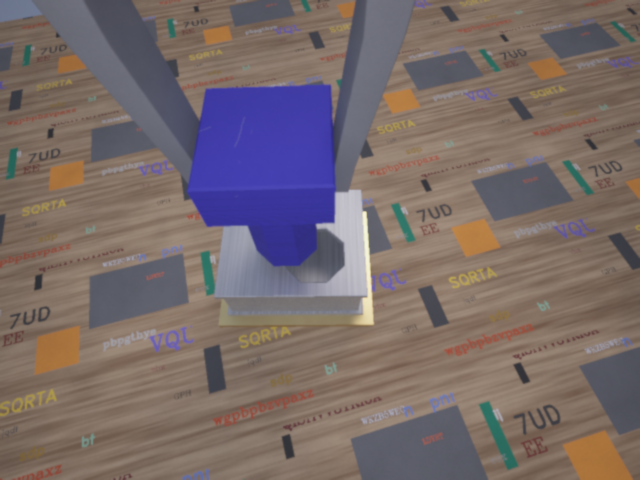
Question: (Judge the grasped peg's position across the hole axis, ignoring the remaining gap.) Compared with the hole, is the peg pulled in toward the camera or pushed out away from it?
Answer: Pushed out

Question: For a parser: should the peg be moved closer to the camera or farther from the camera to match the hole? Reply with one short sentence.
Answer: It should be moved closer to the camera.

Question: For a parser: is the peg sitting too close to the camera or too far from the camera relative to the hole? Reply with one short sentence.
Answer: It is too far from the camera.

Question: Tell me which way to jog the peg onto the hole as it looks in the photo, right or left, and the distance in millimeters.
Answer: Right, 15.4 millimeters

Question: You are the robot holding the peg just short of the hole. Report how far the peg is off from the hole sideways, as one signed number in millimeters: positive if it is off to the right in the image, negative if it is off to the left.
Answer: -15.4 mm
